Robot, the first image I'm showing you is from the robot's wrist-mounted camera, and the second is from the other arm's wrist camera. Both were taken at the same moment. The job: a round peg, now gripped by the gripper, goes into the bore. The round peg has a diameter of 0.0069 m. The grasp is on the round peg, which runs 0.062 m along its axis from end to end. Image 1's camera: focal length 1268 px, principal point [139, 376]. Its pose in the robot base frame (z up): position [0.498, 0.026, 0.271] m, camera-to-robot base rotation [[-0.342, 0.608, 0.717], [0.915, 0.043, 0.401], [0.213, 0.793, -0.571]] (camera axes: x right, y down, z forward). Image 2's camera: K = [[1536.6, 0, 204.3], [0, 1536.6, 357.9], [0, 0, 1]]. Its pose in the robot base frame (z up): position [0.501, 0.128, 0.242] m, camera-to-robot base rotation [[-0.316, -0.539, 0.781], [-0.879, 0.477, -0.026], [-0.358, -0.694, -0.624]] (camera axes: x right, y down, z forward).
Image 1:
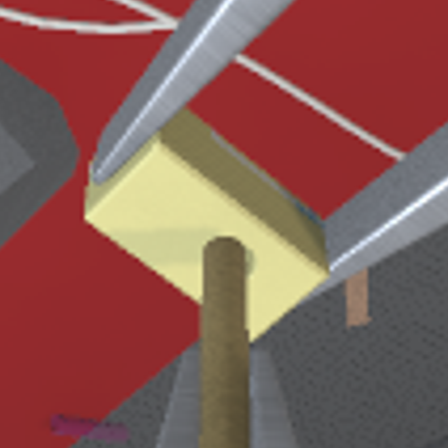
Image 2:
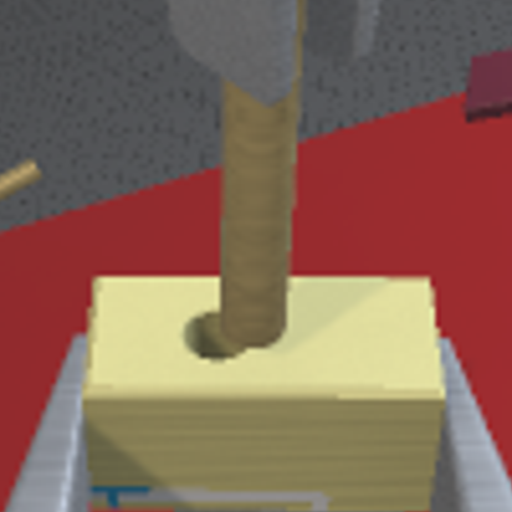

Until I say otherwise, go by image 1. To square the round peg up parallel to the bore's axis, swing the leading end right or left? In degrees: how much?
1° left

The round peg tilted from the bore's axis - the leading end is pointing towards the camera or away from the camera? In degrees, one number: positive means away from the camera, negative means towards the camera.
0

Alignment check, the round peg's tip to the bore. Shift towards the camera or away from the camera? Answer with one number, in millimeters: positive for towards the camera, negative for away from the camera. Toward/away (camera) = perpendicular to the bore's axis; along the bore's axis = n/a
-4
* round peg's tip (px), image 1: [224, 254]
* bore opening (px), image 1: [233, 264]
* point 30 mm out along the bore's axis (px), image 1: [238, 380]
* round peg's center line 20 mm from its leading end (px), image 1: [224, 329]
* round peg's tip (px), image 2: [252, 325]
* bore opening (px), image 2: [217, 333]
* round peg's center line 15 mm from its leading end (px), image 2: [257, 212]
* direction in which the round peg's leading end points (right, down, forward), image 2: [-0.01, 0.72, 0.70]
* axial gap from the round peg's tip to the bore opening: 3 mm
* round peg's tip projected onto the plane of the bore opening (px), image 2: [252, 345]
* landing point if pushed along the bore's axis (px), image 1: [223, 244]
